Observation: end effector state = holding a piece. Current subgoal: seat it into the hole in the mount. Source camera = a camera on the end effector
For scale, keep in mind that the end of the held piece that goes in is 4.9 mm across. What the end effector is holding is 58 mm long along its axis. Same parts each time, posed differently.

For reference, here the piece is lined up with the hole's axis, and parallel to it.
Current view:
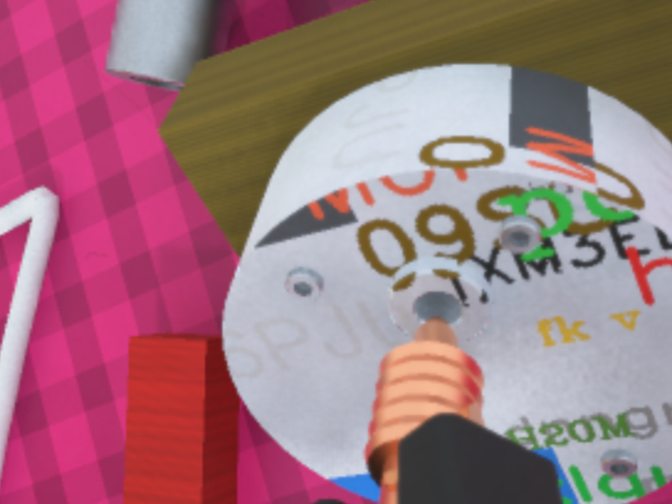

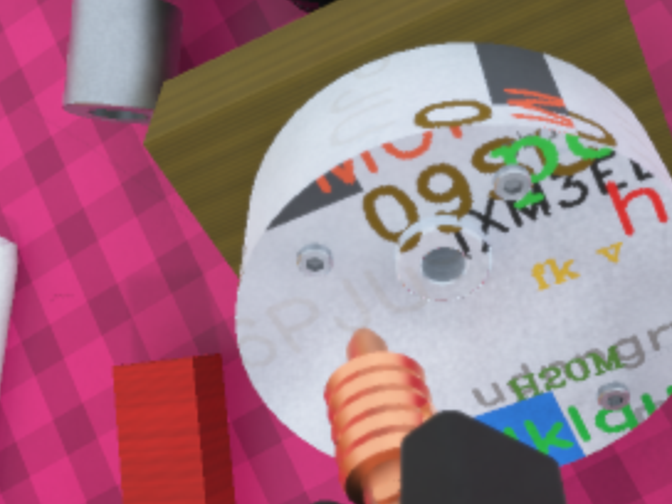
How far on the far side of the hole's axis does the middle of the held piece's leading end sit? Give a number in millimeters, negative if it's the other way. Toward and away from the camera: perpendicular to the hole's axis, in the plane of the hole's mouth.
0.0
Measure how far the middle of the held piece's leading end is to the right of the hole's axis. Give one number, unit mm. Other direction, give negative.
-10.5
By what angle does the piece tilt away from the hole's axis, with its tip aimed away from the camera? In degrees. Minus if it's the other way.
-4
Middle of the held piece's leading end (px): [363, 335]
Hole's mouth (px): [443, 266]
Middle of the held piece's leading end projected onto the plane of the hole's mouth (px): [360, 273]

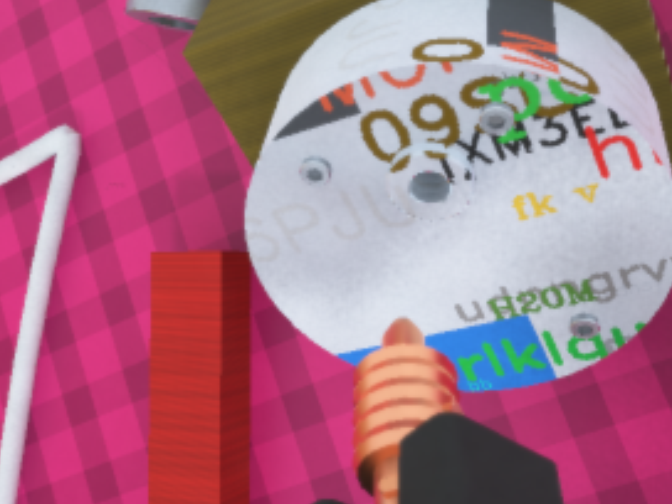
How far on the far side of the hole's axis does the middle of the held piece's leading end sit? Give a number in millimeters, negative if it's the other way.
-0.9
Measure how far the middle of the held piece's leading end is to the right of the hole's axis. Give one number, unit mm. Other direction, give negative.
-1.5
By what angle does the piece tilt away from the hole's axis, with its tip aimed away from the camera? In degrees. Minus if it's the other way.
1
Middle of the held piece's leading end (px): [402, 325]
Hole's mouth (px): [429, 188]
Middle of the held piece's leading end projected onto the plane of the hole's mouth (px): [419, 182]

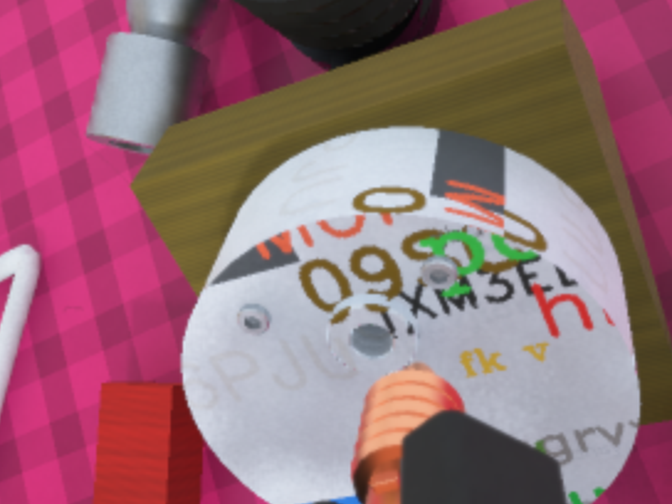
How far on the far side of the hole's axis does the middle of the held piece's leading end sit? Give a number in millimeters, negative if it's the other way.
-5.4
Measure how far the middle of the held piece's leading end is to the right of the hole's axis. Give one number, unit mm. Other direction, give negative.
6.5
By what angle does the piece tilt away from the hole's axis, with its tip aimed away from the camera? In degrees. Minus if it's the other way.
8
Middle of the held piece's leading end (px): [419, 370]
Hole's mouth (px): [371, 341]
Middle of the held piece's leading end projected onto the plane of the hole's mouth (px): [425, 319]

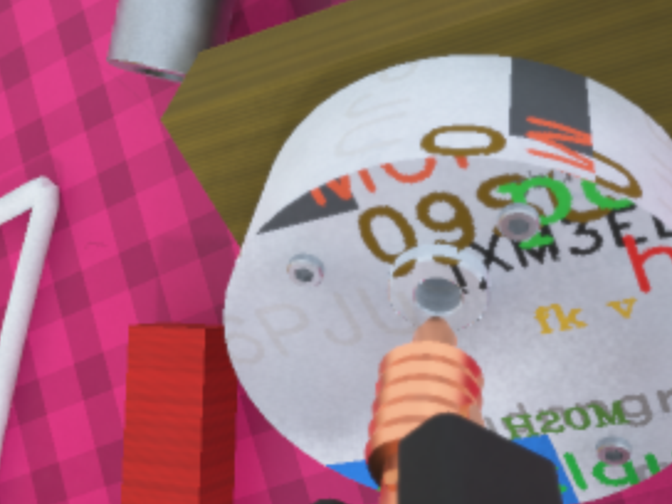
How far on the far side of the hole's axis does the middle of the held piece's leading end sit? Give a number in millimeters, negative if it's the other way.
0.1
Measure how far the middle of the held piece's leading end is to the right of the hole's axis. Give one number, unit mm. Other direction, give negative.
0.2
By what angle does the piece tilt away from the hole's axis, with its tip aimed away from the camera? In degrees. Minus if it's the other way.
0
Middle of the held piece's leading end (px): [436, 324]
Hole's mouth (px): [437, 296]
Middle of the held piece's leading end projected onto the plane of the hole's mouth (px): [439, 297]

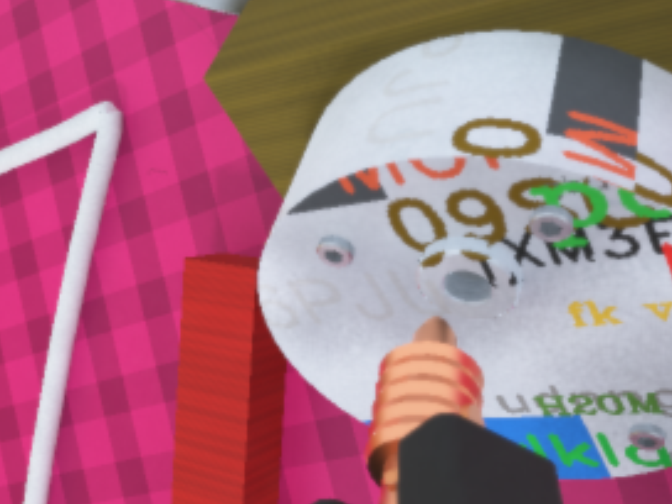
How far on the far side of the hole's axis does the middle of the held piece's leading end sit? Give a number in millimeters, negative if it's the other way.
2.1
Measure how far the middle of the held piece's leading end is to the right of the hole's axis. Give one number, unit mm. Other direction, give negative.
-2.4
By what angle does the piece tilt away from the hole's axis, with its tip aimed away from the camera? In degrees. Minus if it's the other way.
9
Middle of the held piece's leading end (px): [436, 324]
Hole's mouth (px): [467, 288]
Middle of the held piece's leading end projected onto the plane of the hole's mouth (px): [444, 293]

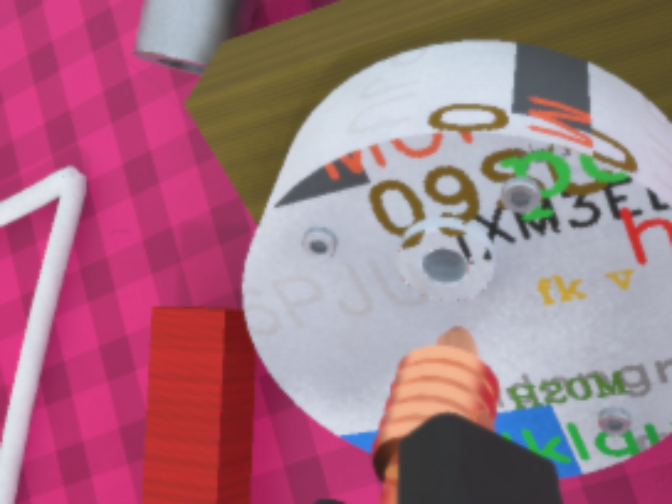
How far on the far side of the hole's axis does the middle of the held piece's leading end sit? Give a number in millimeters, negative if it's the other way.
-0.2
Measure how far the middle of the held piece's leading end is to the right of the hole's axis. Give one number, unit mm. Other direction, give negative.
2.8
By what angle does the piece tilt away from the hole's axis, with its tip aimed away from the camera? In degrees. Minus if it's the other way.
2
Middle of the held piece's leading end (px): [459, 334]
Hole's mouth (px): [444, 267]
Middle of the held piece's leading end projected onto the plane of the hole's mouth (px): [467, 269]

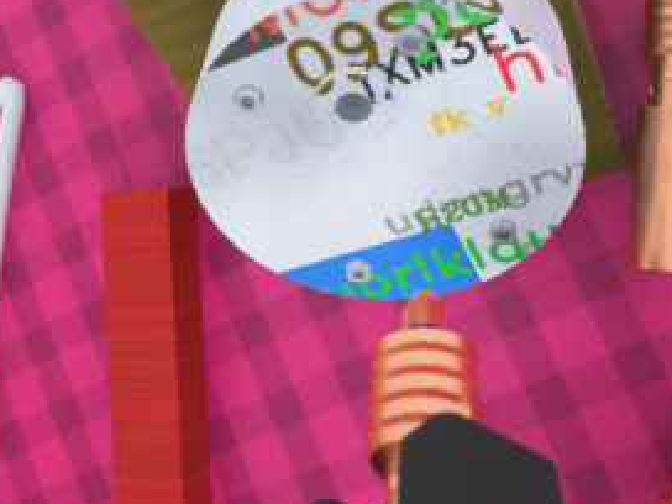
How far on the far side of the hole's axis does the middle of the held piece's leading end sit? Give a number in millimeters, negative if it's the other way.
-5.6
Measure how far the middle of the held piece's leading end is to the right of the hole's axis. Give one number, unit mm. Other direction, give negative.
10.3
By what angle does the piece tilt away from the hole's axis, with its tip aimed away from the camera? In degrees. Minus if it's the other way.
-5
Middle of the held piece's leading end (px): [425, 297]
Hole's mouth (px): [354, 109]
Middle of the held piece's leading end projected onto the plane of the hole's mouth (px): [424, 81]
